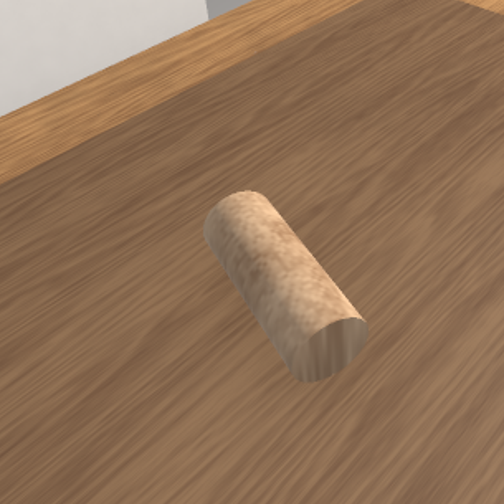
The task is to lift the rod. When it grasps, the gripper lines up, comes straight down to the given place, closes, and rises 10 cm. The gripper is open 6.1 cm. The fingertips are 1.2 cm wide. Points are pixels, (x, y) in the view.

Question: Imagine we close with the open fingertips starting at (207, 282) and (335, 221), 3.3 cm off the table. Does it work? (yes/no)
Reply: no
